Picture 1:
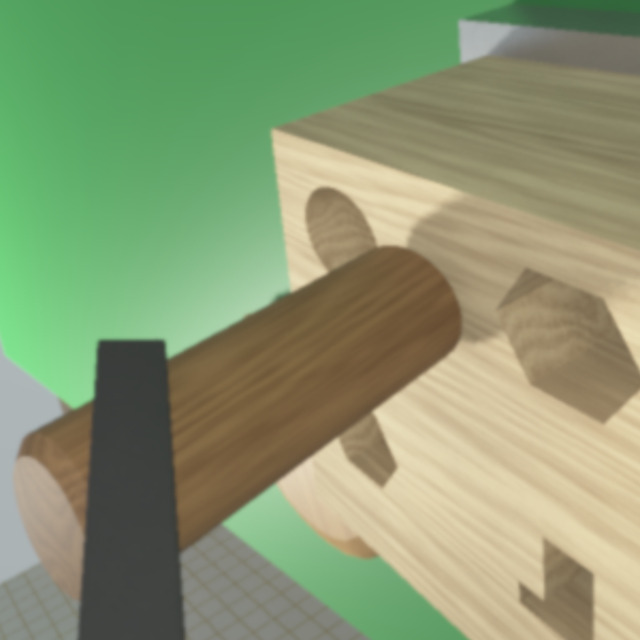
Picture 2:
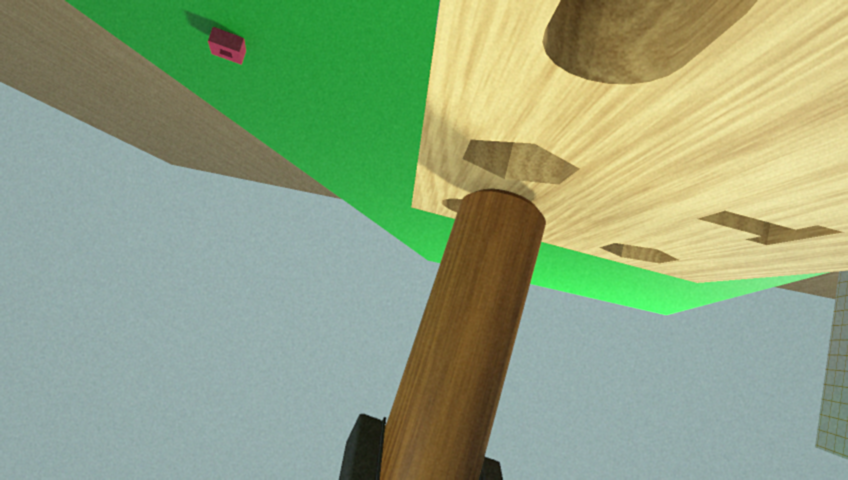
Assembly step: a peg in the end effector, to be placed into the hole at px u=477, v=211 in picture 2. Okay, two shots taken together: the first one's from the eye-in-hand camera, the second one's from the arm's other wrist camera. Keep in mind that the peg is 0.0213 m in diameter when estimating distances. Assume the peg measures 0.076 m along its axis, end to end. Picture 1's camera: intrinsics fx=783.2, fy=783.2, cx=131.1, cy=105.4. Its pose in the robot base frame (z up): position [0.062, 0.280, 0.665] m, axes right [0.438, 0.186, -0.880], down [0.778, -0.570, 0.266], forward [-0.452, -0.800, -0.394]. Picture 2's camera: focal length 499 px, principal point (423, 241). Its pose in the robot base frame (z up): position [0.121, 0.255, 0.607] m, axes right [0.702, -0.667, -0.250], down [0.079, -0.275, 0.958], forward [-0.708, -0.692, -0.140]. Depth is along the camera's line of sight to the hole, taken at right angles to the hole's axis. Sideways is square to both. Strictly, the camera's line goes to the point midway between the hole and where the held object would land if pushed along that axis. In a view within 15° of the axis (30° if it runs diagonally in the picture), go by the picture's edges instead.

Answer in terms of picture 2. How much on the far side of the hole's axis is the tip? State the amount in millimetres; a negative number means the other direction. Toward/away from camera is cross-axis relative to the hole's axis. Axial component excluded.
-19.6

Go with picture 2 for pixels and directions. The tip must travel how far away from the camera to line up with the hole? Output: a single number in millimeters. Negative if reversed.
19.6

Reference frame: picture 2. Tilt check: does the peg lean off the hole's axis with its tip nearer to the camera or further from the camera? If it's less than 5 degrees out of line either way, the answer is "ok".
Further

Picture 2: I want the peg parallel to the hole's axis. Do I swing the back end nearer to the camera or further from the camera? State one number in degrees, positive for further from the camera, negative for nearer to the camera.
12

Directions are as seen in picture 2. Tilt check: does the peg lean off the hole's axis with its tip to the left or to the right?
Right
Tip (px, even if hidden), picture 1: (411, 299)
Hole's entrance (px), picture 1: (340, 238)
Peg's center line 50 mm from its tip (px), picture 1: (205, 429)
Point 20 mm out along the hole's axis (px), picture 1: (257, 273)
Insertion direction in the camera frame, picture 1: [0.88, -0.27, 0.39]
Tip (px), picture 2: (504, 207)
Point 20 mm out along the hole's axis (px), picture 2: (461, 278)
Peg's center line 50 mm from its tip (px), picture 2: (443, 411)
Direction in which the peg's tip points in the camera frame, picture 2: [0.31, -0.89, 0.34]
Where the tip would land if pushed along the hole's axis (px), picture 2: (506, 199)
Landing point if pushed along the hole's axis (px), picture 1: (419, 295)
